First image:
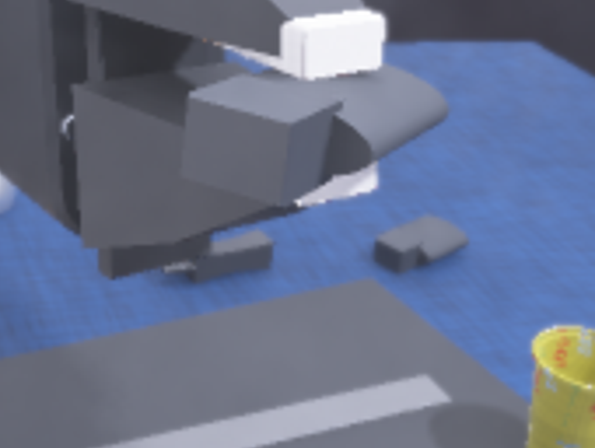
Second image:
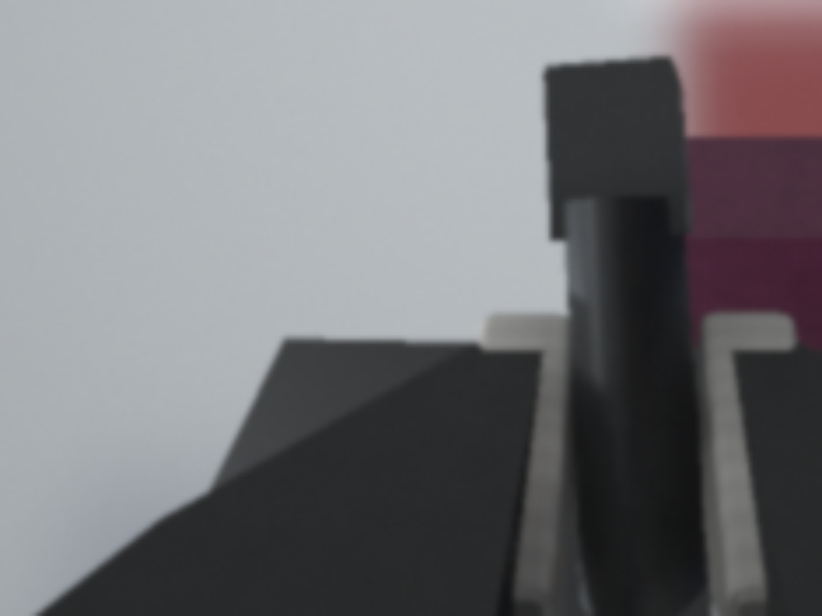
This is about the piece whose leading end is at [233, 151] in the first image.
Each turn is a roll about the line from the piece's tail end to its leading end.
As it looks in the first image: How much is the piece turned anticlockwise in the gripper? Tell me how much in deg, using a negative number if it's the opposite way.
-5.2
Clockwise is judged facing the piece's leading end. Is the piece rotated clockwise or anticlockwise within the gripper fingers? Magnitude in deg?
clockwise, 5.2 degrees
